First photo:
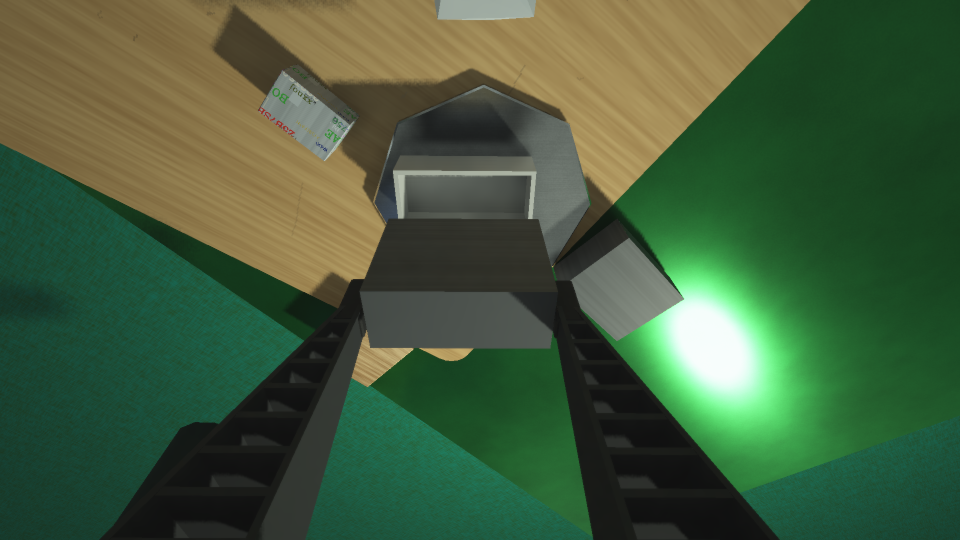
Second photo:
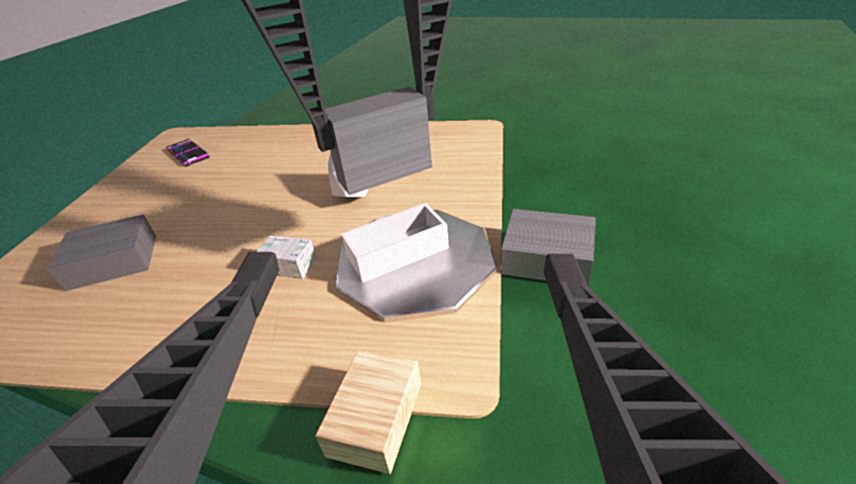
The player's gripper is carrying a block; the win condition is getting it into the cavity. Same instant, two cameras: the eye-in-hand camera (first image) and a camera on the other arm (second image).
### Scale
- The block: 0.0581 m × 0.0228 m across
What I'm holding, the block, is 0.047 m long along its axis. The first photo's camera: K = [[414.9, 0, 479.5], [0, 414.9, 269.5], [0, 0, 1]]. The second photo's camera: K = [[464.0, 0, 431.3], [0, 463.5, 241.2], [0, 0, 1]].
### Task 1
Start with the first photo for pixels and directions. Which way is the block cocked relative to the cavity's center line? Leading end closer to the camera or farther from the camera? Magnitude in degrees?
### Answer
0 deg
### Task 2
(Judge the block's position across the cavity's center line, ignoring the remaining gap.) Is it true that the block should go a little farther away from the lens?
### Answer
Yes
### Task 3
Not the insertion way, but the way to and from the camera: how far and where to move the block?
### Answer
2 mm farther from the camera
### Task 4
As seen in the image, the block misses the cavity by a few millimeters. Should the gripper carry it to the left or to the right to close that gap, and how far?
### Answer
To the left, 1 mm
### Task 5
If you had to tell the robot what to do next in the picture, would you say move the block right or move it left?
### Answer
I'd say move it left.
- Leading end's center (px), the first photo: (464, 244)
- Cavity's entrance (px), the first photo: (465, 202)
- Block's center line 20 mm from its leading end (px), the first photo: (462, 271)
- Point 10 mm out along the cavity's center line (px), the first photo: (464, 211)
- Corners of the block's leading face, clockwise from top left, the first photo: (388, 218), (538, 219), (533, 268), (394, 267)
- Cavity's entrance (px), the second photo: (393, 228)
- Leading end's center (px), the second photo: (385, 173)
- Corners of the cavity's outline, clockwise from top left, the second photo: (345, 234), (424, 205), (442, 223), (359, 255)
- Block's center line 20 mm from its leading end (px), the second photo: (380, 145)
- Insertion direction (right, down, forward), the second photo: [0.08, 0.78, 0.62]
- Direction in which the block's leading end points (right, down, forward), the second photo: [0.08, 0.78, 0.62]
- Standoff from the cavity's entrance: 44 mm
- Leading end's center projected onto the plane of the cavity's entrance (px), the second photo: (394, 227)
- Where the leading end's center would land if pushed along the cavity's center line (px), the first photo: (466, 199)
